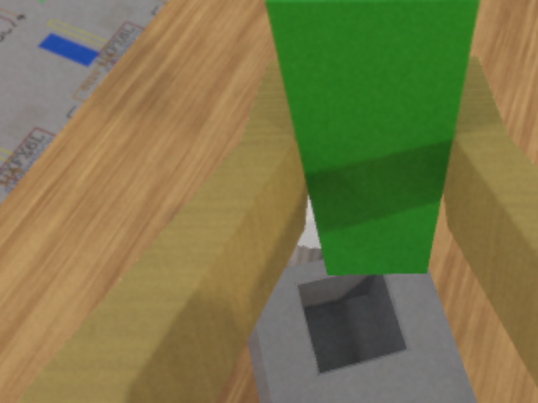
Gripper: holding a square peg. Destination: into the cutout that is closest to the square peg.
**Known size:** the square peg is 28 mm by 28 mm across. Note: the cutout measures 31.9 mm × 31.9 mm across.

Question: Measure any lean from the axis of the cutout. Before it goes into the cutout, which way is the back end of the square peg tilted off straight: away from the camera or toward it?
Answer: The back end is tilted 9.5° toward the camera.
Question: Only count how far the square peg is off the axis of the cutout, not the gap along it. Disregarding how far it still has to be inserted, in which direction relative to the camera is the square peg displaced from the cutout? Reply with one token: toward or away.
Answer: away
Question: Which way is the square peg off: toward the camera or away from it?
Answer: Away from the camera, 3.9 mm.
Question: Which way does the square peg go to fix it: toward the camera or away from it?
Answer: Toward the camera, 3.9 mm.
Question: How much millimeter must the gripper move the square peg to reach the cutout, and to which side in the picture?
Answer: 3.0 mm to the right
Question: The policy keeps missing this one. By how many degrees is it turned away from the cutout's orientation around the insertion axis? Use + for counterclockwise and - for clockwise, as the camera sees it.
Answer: -16.0°
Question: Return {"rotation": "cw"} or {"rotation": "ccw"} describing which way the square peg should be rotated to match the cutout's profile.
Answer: {"rotation": "ccw"}
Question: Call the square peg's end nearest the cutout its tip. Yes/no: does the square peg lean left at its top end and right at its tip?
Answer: yes
